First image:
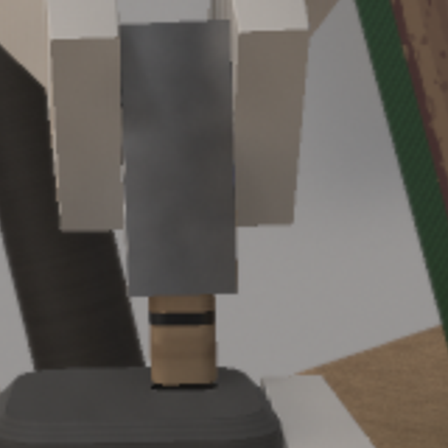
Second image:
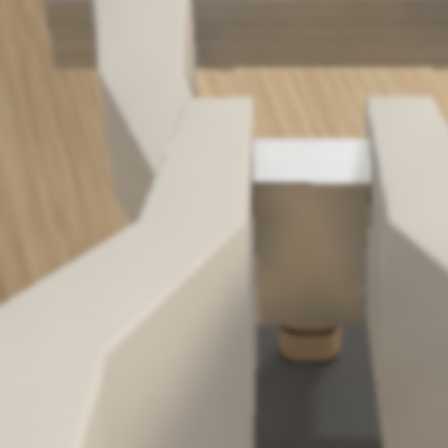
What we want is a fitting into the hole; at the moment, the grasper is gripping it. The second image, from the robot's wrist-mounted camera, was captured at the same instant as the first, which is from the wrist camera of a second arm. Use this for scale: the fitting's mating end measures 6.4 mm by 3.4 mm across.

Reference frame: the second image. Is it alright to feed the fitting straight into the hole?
Yes. It's lined up and straight, so guide it straight in.
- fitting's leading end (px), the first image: [184, 380]
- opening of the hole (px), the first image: [184, 386]
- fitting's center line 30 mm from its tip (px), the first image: [174, 72]
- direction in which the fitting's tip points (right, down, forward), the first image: [0.04, 1.00, 0.08]
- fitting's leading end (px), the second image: [308, 346]
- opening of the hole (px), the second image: [308, 348]
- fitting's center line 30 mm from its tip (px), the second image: [311, 189]
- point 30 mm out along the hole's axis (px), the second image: [310, 193]
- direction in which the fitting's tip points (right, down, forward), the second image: [0.06, 0.71, 0.70]
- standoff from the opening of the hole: 1 mm
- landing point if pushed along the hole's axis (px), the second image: [308, 348]
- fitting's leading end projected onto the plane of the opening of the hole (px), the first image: [184, 386]
